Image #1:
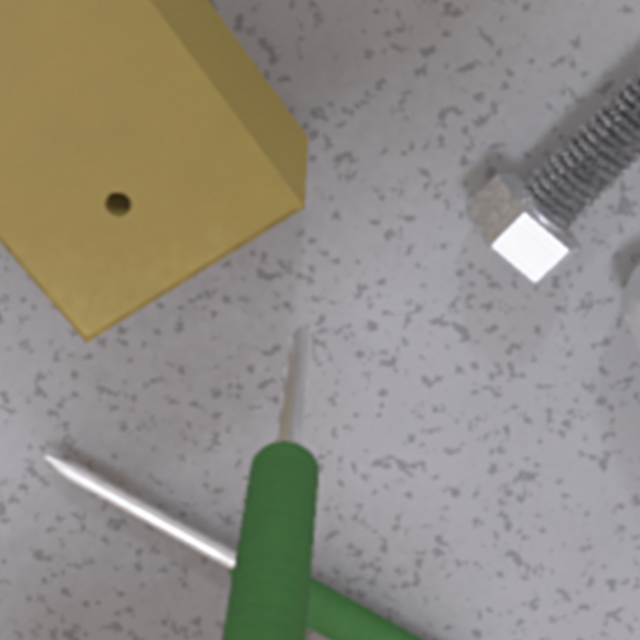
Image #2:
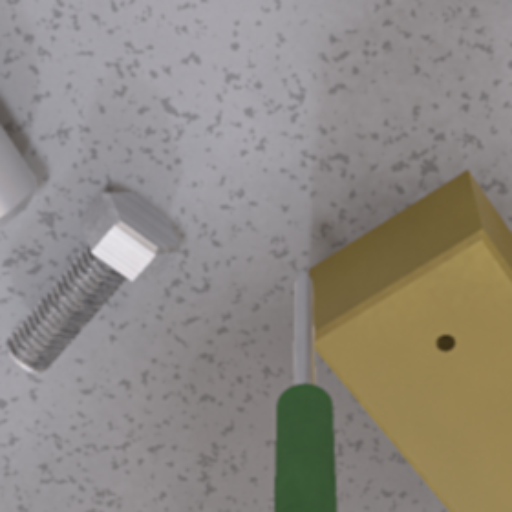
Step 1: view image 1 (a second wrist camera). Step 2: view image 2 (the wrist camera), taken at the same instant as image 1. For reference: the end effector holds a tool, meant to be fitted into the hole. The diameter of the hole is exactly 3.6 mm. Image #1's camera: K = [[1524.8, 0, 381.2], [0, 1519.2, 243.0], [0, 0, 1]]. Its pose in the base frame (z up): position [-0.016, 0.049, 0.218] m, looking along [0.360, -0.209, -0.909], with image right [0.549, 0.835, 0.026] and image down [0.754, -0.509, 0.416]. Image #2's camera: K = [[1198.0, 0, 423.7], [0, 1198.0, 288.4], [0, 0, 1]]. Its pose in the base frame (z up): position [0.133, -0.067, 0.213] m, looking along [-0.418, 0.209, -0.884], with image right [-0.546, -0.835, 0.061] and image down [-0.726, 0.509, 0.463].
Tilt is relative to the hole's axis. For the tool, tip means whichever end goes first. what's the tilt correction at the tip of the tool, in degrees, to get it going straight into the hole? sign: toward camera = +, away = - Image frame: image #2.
-2.7°
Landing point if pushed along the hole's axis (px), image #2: [304, 261]
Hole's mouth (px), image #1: [118, 204]
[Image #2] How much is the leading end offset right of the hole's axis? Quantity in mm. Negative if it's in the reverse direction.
-23.9
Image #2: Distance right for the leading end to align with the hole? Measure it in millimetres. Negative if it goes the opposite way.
+23.9
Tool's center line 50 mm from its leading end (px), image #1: [278, 524]
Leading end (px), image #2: [303, 270]
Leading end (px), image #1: [302, 326]
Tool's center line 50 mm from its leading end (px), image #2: [305, 455]
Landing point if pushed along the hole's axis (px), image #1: [303, 314]
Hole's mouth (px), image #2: [445, 343]
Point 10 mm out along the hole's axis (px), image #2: [450, 372]
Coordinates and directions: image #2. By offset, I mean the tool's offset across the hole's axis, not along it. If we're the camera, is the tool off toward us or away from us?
toward us
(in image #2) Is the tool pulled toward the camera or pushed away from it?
pulled
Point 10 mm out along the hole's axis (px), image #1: [108, 234]
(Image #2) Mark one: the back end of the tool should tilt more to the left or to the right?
left
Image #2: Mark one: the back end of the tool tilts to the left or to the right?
right
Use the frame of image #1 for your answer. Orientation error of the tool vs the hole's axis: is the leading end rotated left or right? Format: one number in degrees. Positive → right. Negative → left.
+2.2
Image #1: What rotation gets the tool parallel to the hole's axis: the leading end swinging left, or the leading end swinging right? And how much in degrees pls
Left, 2.2°
